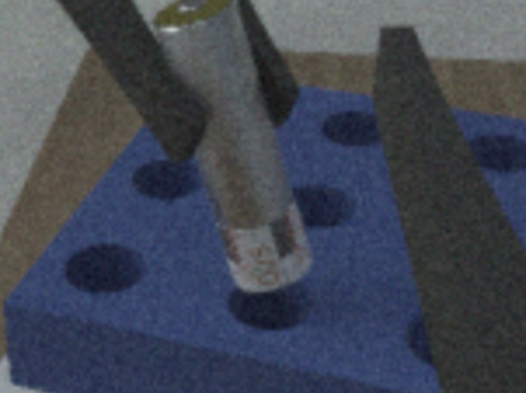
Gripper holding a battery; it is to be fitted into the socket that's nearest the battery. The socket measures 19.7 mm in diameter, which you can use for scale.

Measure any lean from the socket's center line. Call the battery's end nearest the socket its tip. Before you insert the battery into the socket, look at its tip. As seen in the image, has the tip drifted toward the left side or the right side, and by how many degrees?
The right side, 16 degrees

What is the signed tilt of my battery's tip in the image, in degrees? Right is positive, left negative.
16°

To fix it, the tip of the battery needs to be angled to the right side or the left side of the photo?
It needs to be angled to the left side.

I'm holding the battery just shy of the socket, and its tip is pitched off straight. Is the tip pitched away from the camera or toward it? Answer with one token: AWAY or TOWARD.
TOWARD

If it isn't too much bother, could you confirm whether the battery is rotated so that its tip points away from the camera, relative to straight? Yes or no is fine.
No

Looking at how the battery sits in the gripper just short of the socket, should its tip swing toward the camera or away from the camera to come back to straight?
Its tip should swing 4° away from the camera.
